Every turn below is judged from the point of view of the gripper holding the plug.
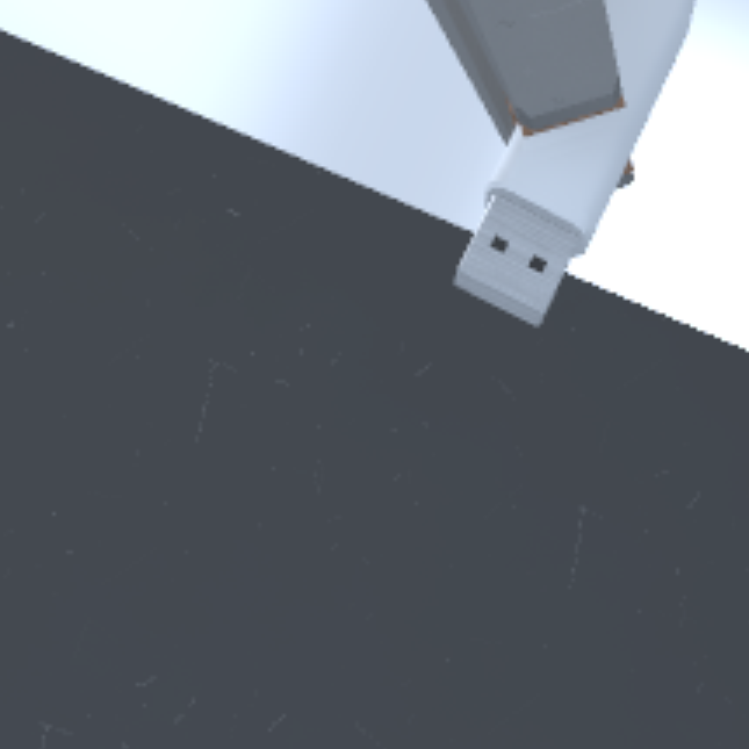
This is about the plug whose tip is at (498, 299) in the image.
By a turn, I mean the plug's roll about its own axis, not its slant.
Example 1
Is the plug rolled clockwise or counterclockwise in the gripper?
Counterclockwise
